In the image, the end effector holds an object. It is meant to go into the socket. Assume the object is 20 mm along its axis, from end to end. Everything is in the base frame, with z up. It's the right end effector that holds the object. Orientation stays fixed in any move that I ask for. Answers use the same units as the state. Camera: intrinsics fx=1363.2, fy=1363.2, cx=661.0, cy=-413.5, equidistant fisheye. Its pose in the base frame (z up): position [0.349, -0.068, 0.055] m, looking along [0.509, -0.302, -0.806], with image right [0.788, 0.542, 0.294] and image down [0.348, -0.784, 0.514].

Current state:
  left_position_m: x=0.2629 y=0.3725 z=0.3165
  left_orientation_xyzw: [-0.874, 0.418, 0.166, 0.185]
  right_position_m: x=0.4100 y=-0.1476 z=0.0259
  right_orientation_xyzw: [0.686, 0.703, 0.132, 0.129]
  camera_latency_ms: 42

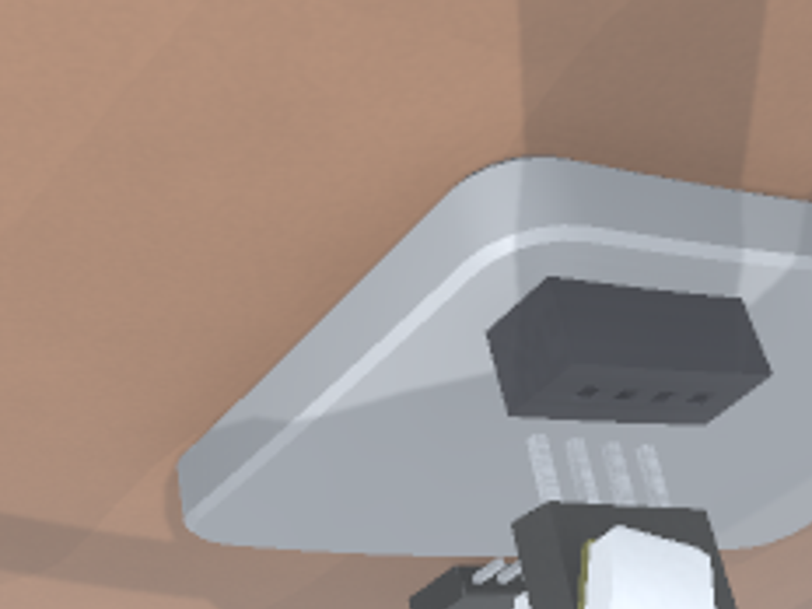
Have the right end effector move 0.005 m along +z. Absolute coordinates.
x=0.4100 y=-0.1476 z=0.0309

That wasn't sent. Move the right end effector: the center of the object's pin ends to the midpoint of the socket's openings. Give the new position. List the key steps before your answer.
Now at x=0.4100 y=-0.1476 z=0.0259
Move by x=0.0004 y=0.0070 z=-0.0004
x: 0.4100 + 0.0004 = 0.4104
y: -0.1476 + 0.0070 = -0.1406
z: 0.0259 - 0.0004 = 0.0255
Answer: x=0.4104 y=-0.1406 z=0.0255
